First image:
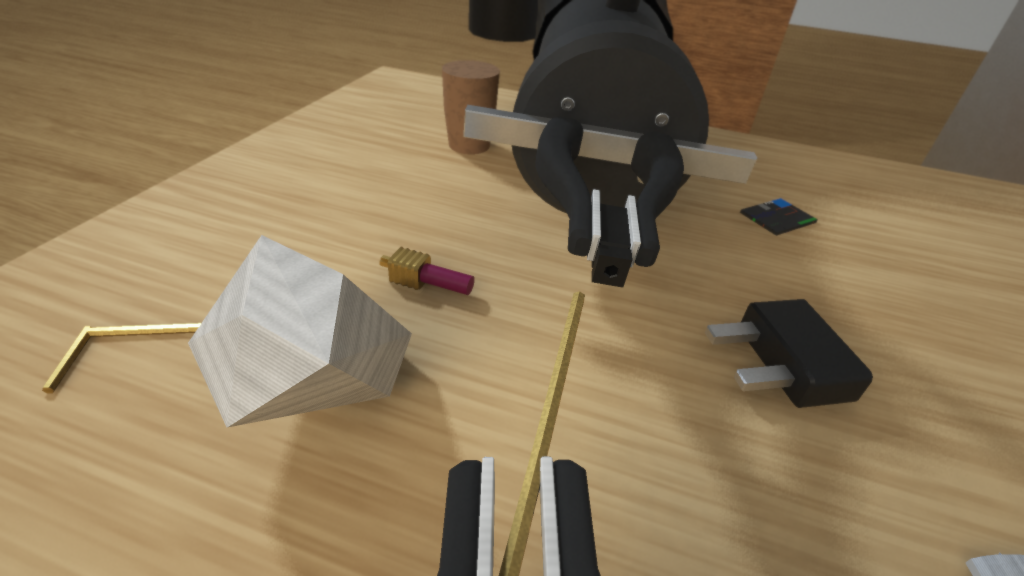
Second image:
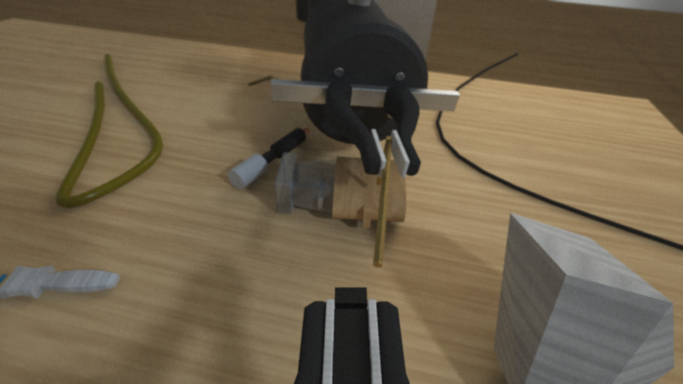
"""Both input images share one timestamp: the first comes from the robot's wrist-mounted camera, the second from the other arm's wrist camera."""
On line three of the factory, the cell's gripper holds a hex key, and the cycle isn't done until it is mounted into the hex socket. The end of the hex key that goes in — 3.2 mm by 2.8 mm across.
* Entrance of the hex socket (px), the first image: [611, 271]
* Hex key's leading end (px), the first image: [579, 295]
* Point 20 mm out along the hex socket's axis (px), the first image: [614, 322]
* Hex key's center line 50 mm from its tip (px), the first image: [535, 469]
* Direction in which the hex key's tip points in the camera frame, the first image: [0.25, -0.60, 0.76]
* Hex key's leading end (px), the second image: [377, 264]
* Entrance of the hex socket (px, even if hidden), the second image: [350, 297]
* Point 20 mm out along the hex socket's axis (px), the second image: [350, 243]
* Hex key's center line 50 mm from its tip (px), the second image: [386, 170]
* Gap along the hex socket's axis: 11.7 mm
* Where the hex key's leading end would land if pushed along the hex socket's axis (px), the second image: [380, 298]
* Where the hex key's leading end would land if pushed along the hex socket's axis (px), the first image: [579, 267]

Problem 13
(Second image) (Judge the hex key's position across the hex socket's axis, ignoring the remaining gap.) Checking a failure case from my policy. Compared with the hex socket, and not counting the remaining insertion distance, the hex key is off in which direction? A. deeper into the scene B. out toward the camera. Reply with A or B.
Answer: A

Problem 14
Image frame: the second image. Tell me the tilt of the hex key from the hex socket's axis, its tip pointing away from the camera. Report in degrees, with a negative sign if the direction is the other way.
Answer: -1

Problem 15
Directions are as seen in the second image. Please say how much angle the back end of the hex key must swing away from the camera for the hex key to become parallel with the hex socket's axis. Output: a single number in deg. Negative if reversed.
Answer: -1

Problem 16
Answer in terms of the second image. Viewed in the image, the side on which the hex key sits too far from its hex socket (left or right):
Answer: Right

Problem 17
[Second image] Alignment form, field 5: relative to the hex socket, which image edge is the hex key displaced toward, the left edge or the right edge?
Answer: Right edge

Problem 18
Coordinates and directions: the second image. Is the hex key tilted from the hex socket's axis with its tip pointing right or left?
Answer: Left

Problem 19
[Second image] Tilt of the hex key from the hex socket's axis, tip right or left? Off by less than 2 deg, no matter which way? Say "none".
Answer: Left
